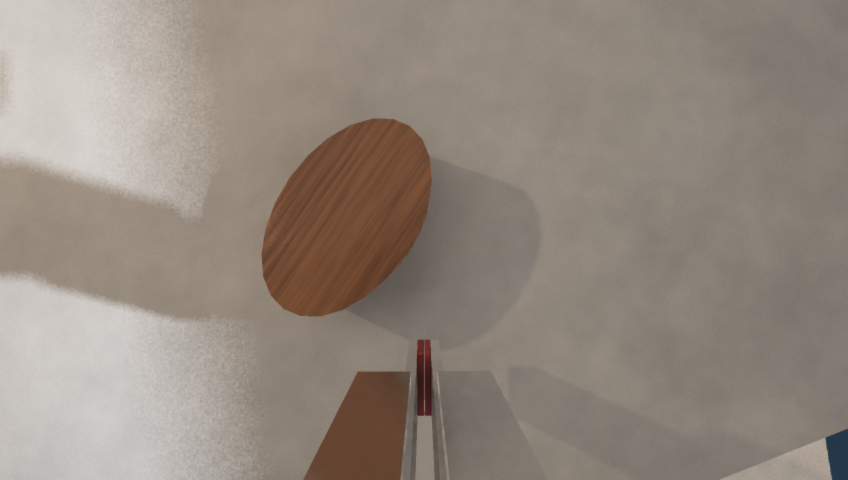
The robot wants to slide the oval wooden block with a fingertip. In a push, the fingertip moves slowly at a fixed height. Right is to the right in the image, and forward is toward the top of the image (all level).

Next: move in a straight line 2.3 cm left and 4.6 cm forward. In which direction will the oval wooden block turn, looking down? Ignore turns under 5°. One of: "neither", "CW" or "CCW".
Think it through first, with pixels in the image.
The push goes from [424, 367] to [362, 243].
In the image, it goes mostly up.
The center of mass is at [355, 220]. Projected to the push's height, it's at [349, 218].
The push's line passes through the center of mass.
Pushing up, through the center of mass, slides it with almost no turn.
Answer: neither

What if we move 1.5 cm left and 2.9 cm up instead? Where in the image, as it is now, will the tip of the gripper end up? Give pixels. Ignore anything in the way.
[374, 394]

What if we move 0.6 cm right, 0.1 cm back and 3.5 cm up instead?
[445, 407]

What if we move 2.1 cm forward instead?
[424, 309]

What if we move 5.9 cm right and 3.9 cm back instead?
[582, 471]

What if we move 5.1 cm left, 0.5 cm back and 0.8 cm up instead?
[277, 389]
